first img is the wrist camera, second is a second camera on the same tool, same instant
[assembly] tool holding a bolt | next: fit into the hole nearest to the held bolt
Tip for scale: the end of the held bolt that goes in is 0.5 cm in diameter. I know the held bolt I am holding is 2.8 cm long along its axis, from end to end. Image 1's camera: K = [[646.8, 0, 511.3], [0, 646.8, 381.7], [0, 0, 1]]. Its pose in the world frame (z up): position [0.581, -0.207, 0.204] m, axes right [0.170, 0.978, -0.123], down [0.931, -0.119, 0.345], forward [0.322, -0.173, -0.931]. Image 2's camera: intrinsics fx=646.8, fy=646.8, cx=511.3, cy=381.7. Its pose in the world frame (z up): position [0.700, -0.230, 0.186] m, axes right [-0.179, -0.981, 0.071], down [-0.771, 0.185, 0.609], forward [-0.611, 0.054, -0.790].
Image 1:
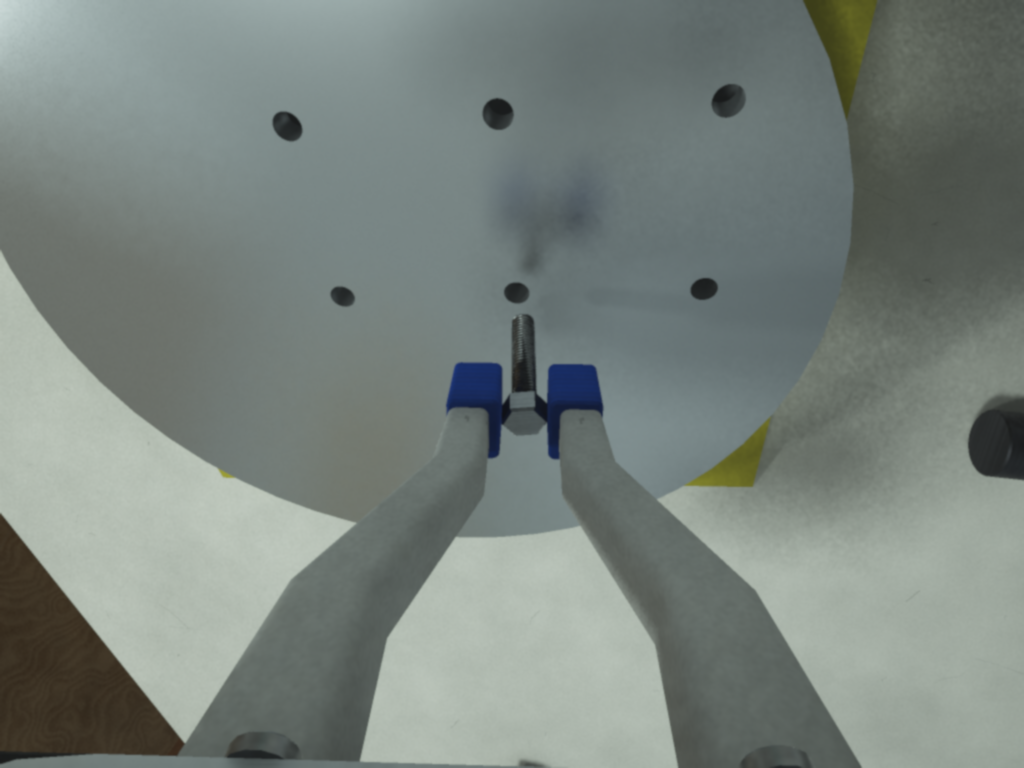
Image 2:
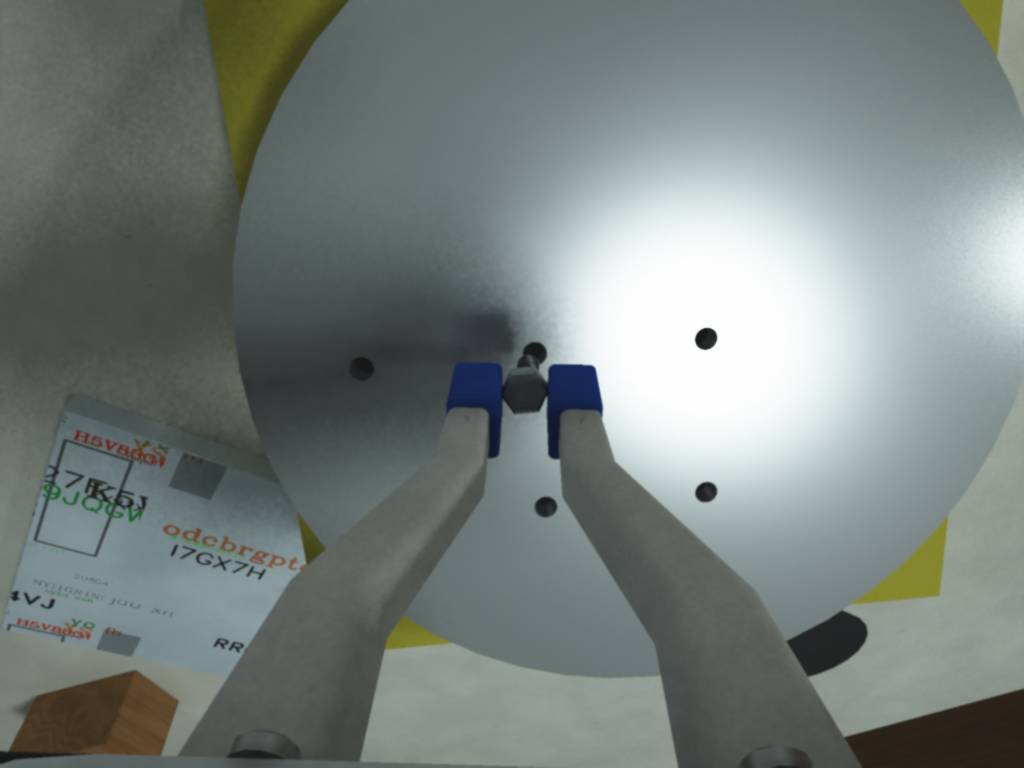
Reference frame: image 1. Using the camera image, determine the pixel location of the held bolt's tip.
[523, 321]

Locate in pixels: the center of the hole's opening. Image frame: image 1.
[516, 293]

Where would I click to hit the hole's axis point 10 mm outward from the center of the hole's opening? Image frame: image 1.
[512, 320]

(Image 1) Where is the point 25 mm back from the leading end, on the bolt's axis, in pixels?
[524, 409]

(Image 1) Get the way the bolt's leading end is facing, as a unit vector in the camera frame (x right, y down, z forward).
[0.00, -0.72, 0.69]

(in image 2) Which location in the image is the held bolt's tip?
[528, 365]

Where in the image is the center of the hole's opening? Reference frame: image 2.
[534, 353]

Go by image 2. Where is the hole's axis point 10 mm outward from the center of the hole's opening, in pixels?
[538, 363]

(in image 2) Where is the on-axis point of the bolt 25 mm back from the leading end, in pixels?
[525, 389]

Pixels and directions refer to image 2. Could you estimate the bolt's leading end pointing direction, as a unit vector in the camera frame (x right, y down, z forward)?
[0.05, -0.20, 0.98]

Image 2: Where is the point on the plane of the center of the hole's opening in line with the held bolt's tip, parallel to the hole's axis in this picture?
[525, 354]

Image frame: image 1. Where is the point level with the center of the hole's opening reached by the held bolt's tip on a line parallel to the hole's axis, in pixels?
[527, 292]

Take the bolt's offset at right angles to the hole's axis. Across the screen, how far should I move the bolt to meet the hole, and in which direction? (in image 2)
2.3 mm to the right

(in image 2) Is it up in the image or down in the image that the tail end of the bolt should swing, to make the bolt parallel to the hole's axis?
Down

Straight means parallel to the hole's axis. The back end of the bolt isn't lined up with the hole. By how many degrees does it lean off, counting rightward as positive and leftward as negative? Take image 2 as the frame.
-5°

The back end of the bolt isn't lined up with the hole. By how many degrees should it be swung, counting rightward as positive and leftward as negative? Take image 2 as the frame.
+5°
